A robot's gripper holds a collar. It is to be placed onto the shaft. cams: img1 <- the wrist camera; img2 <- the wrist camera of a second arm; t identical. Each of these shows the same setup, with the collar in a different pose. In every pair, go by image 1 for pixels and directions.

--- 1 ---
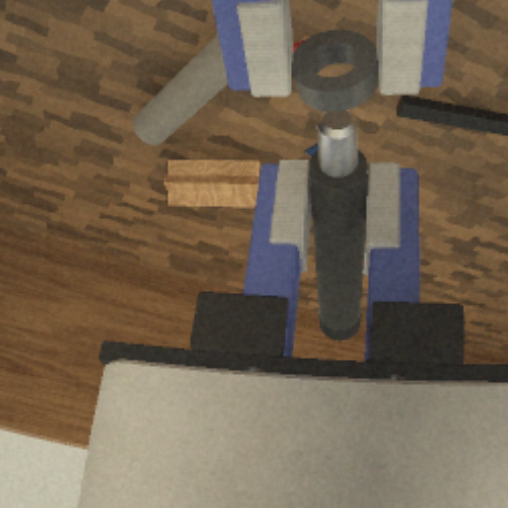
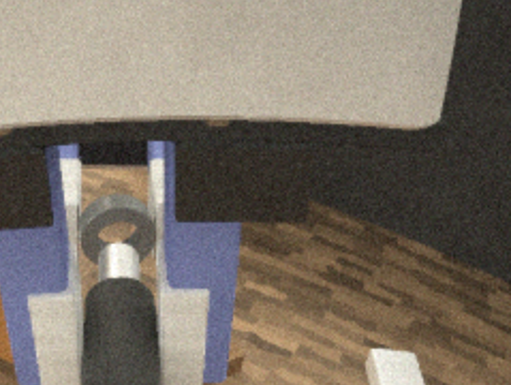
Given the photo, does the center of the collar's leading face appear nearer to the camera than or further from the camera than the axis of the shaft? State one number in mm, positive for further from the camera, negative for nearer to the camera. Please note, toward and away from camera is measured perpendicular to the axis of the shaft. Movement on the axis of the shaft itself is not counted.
+2.4
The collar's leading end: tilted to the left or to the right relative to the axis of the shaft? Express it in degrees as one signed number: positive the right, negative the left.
+7
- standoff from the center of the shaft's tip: 11.7 mm

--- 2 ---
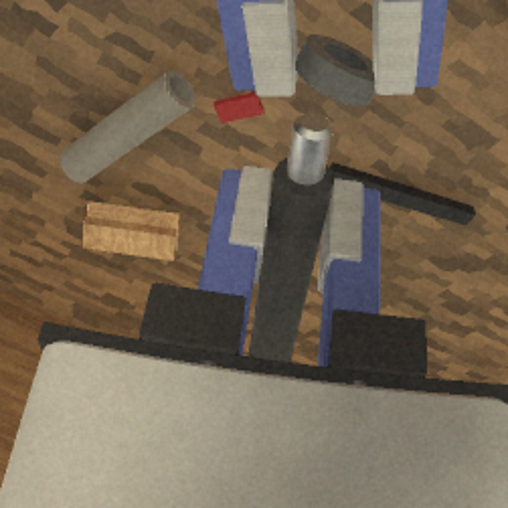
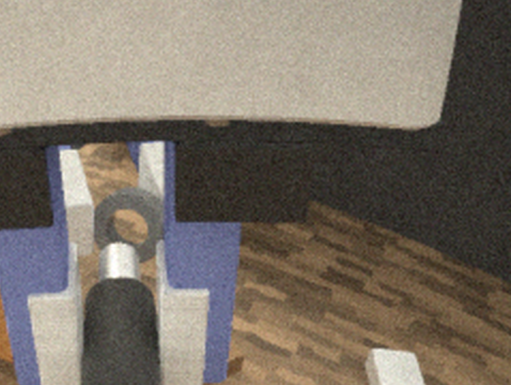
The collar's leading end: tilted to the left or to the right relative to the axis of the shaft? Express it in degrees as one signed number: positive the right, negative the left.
-16
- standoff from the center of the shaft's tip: 13.2 mm

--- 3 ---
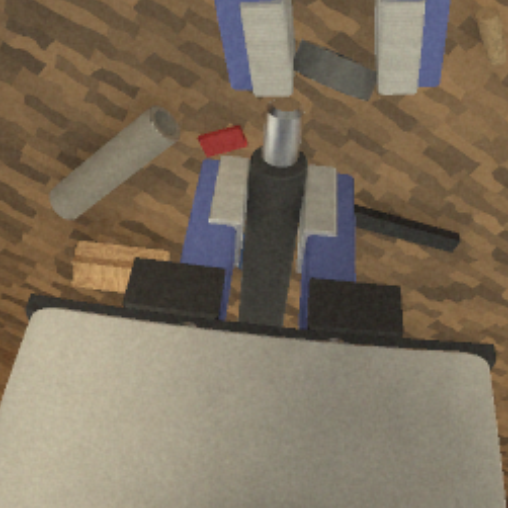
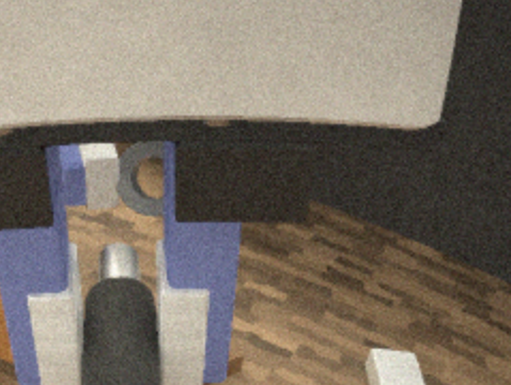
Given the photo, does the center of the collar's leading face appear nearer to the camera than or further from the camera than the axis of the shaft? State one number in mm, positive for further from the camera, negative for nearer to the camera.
-13.3
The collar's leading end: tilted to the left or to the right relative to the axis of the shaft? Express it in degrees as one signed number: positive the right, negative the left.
-15
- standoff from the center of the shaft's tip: 16.8 mm
